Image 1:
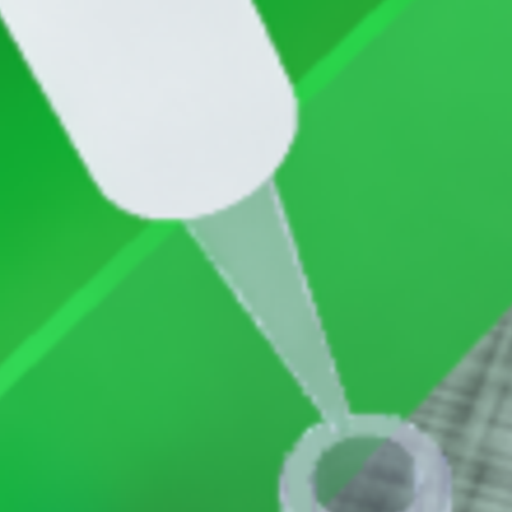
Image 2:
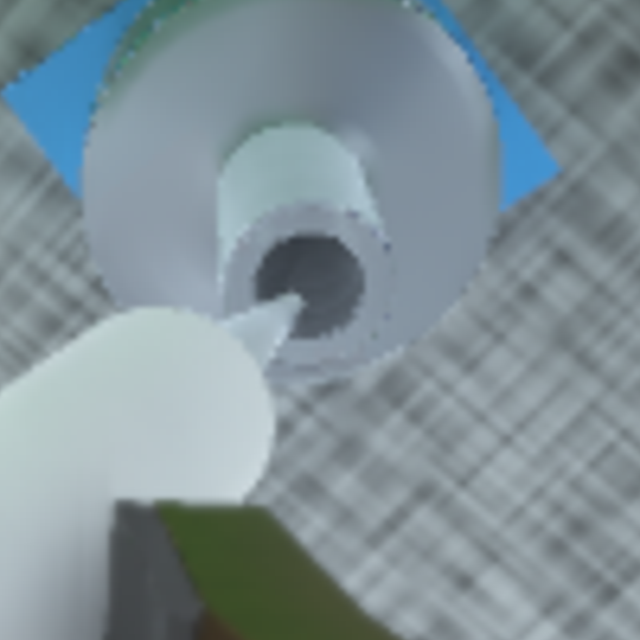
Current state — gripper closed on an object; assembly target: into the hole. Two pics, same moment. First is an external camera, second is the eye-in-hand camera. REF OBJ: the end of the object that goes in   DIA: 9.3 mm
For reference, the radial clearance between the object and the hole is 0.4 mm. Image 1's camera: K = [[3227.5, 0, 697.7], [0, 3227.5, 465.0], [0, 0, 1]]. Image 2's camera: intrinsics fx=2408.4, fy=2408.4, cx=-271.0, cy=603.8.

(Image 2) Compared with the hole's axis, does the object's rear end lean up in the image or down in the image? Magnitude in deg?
up, 1°

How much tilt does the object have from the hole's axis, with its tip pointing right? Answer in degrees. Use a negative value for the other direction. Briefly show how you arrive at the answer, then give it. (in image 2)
Tip at [292, 303]
50 mm back along its center line: [137, 439]
If it were straight, that would be at [320, 466]
The difference has a component of 182.9 px left
At about 14.44 px/mm, that's 182.9 / 14.44 = 12.7 mm
Its rear end leans asin(12.7 / 50) = 15° that way, so its tip points right
Answer: 15

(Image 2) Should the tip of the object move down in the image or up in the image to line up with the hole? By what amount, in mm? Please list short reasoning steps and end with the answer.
Tip at [292, 303], hole at [308, 286]
Gap along the axis ≈ 8.7 mm
Pushed straight in, it lands at [288, 281]
Its miss has a component of 3.9 px up in the image
Scale that way ≈ 10.68 px/mm
Offset = 3.9 / 10.68 = 0.4 mm
Answer: down, 0.4 mm

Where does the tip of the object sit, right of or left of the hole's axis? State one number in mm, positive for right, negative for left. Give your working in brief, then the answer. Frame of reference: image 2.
Tip at [292, 303], hole at [308, 286]
Gap along the axis ≈ 8.7 mm
Pushed straight in, it lands at [288, 281]
Its miss has a component of 20.7 px left
Scale that way ≈ 11.09 px/mm
Offset = 20.7 / 11.09 = 1.9 mm
Answer: -1.9
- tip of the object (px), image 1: [343, 425]
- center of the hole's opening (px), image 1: [365, 479]
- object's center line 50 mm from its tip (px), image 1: [168, 84]
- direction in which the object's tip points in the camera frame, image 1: [0.17, 0.51, 0.84]
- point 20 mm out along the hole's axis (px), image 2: [319, 338]
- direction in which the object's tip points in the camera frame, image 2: [0.42, -0.30, 0.86]
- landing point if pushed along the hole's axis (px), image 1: [345, 482]

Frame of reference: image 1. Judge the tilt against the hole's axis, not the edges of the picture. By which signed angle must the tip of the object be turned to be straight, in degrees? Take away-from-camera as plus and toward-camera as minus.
-4°

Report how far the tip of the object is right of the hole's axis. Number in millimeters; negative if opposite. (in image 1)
-1.9

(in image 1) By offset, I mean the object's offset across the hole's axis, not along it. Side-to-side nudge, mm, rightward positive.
1.9 mm
